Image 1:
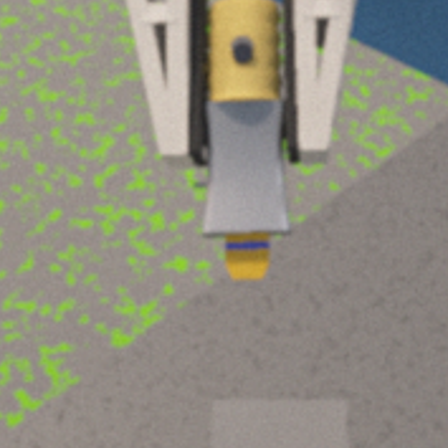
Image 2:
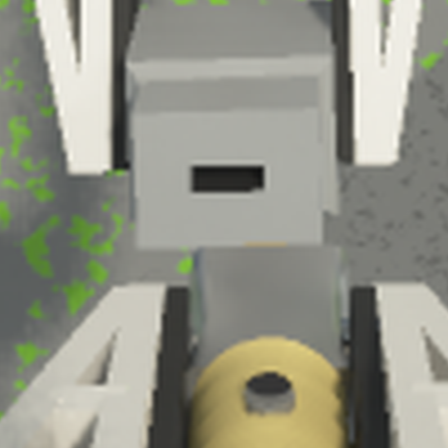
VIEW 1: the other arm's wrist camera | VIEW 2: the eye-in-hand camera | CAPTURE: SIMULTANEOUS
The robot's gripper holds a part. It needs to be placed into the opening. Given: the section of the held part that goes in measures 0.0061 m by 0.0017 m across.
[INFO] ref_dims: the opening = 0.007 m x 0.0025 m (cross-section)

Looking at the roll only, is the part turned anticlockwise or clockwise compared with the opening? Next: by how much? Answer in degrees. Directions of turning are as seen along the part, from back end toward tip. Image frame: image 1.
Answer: Clockwise, 2 degrees
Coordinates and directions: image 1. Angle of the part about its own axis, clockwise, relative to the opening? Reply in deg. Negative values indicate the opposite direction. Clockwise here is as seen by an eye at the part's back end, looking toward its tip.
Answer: 2
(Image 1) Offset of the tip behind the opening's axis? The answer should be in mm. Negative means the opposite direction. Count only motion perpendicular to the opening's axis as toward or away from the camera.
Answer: -1.1
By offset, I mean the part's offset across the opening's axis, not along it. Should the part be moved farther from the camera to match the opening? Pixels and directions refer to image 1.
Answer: Yes
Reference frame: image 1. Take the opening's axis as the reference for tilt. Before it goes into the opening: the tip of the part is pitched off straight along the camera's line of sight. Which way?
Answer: Away from the lens
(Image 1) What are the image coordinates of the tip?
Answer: (247, 279)
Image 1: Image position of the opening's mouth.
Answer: (279, 400)
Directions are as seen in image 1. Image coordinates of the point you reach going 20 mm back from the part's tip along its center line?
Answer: (245, 137)
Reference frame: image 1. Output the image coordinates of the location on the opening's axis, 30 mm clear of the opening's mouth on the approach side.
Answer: (279, 178)
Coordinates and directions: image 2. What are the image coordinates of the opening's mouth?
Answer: (227, 179)
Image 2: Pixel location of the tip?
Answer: (270, 250)
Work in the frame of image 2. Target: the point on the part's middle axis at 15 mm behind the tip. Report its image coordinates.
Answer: (269, 343)
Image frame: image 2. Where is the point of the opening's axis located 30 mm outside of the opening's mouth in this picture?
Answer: (208, 362)
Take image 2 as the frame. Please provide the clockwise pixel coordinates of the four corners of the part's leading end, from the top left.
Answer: (245, 244), (294, 243), (294, 257), (245, 257)
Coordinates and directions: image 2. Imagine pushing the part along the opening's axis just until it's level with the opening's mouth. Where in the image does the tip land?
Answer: (274, 165)
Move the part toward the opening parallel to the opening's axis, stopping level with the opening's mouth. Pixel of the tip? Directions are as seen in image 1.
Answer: (246, 400)
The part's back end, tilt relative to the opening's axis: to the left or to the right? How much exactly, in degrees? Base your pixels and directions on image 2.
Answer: Right, 1 degree
